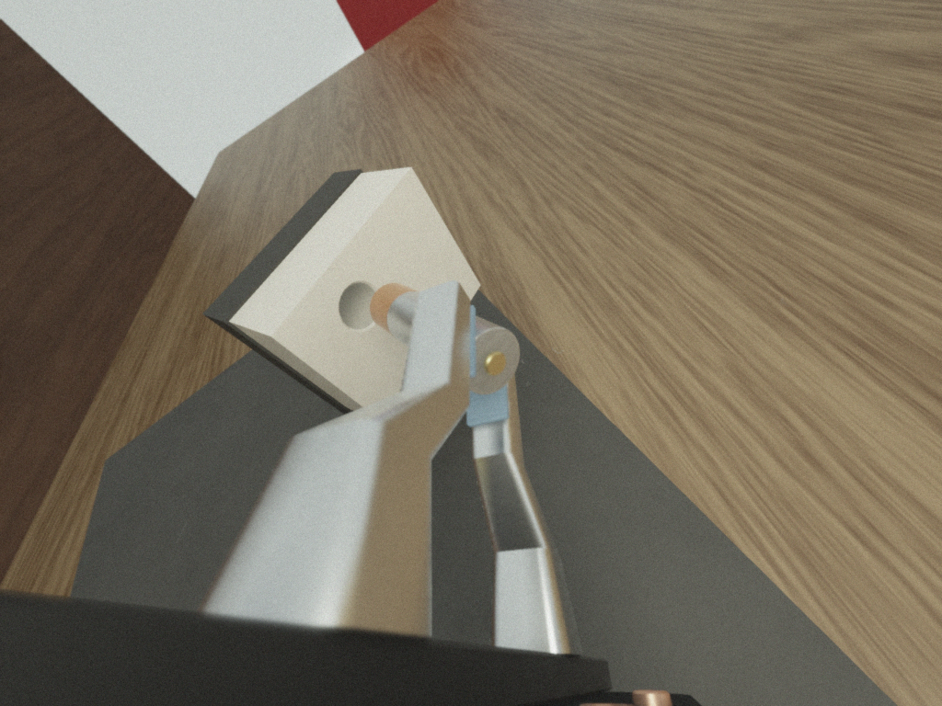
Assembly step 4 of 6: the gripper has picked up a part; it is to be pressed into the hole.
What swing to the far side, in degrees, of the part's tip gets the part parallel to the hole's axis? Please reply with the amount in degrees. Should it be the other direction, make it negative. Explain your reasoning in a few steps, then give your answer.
If it were straight, the part would be seen about 41° from end-on
It's seen about 26° from end-on
Its back end leans 41 - 26 = 15° to the near side, so its tip points to the far side
Answer: -15
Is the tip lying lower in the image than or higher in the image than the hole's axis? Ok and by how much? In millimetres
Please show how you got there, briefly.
Tip at [392, 306], hole at [361, 306]
Gap along the axis ≈ 17.6 mm
Pushed straight in, it lands at [356, 299]
Its miss has a component of 6.0 px toward the top of the picture
Scale that way ≈ 3.1 px/mm
Offset = 6.0 / 3.1 = 1.9 mm
Answer: 1.9 mm higher
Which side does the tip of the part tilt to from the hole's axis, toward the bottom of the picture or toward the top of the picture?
Up
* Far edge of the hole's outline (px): [379, 310]
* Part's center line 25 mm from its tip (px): [433, 329]
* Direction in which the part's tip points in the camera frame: [-0.55, -0.31, 0.78]
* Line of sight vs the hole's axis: 37°
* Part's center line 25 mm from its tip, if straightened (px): [456, 318]
